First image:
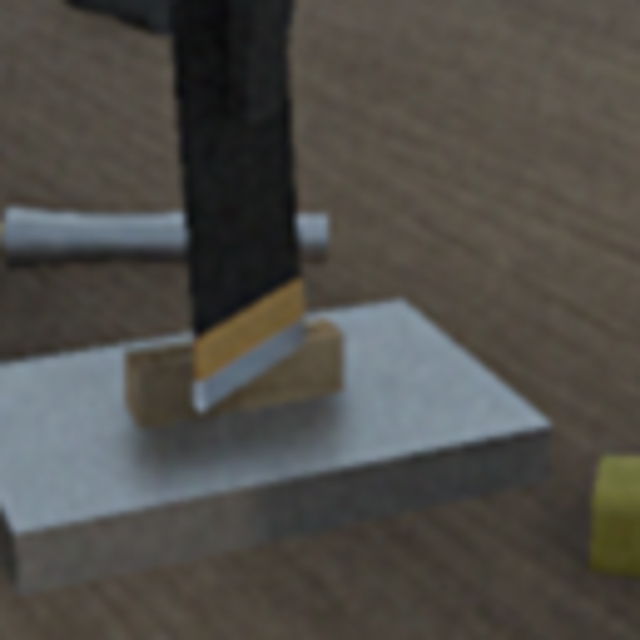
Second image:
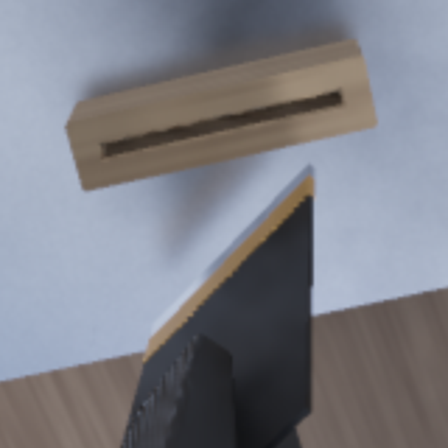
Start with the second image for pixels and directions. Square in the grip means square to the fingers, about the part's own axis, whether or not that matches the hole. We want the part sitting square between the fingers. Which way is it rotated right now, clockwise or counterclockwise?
Right now it's rotated clockwise, by 6°.
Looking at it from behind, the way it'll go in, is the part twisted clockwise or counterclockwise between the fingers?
clockwise
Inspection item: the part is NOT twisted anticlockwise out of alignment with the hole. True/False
False
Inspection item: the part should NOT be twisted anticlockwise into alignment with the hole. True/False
True
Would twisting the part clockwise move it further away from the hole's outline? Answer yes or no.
No
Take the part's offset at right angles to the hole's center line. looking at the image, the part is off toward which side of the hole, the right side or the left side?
the right side
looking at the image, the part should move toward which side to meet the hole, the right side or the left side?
the left side
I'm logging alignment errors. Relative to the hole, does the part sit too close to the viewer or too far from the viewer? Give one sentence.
It sits too far from the viewer.
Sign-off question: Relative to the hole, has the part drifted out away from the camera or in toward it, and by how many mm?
Out away from the camera, 13.0 mm
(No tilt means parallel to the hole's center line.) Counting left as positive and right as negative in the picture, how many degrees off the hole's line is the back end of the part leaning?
3°
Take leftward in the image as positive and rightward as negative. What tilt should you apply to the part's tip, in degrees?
3°
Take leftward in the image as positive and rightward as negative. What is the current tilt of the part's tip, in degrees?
-3°
